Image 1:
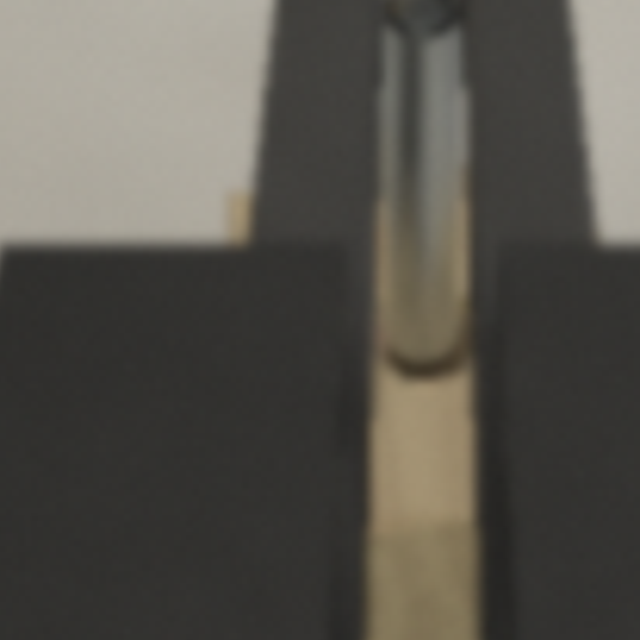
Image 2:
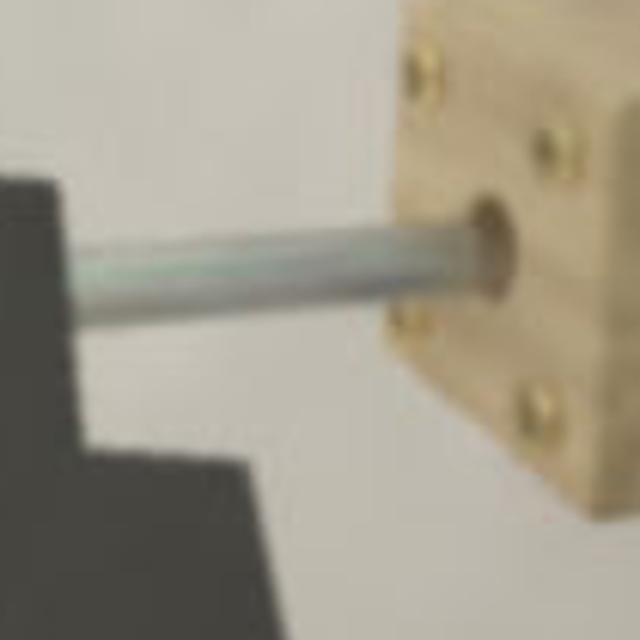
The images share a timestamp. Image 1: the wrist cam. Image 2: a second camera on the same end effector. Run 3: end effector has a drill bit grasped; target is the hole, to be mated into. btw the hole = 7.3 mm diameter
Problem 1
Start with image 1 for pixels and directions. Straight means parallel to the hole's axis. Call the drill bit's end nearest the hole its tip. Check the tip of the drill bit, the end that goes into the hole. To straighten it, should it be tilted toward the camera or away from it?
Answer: Away from it

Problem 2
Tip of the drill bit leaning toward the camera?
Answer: Yes

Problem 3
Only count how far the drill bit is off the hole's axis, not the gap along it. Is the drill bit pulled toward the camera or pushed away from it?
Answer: pulled
